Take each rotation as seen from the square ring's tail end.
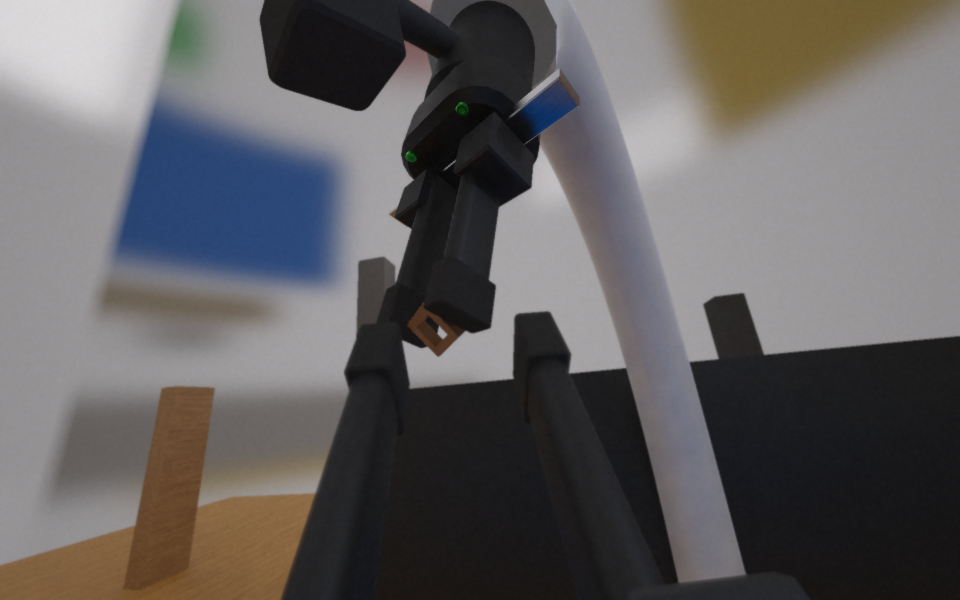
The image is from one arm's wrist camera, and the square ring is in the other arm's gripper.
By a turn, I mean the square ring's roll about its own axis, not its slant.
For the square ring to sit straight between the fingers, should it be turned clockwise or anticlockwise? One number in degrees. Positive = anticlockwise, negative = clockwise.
19.1
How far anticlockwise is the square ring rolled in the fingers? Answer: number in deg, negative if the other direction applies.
-19.1
